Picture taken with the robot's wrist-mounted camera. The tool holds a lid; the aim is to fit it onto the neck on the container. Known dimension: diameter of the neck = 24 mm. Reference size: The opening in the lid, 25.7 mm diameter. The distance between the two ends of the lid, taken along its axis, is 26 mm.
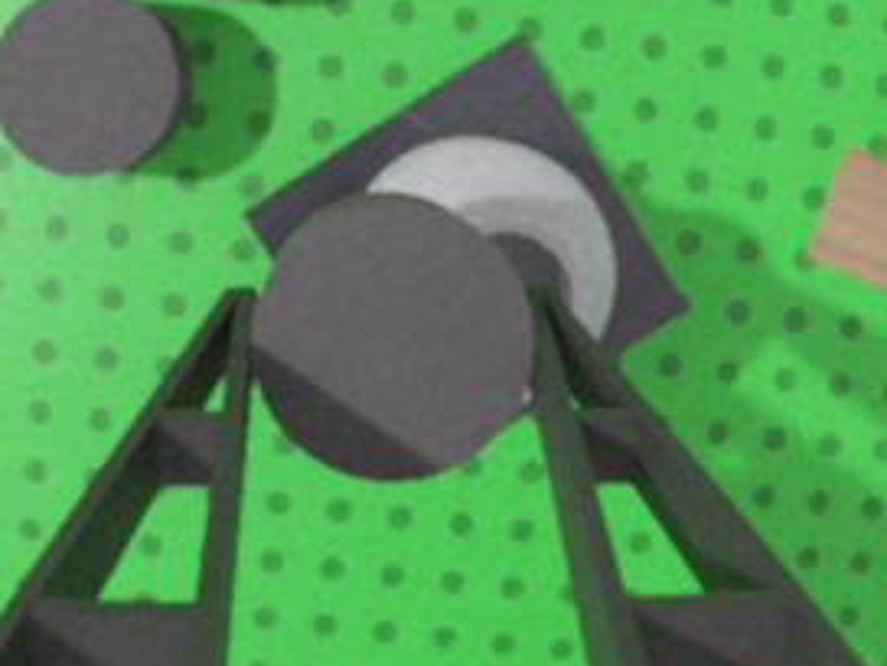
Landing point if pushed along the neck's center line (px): (381, 295)
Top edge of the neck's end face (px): (504, 219)
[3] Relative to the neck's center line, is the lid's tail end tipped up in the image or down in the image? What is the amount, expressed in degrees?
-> 1° up
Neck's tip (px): (503, 303)
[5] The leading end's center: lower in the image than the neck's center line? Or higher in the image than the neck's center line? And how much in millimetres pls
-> 1.2 mm higher
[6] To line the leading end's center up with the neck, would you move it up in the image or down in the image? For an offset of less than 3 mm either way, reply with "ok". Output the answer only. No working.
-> ok
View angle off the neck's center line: 10°
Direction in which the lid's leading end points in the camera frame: [-0.01, -0.13, 0.99]
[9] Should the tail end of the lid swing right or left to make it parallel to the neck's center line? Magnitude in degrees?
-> 0°
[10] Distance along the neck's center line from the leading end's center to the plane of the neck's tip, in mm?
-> Hard to tell from nearly end-on: roughly 12 to 33 mm. A side view would settle it.
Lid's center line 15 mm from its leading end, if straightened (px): (389, 332)
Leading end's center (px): (385, 312)
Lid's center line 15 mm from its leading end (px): (389, 329)
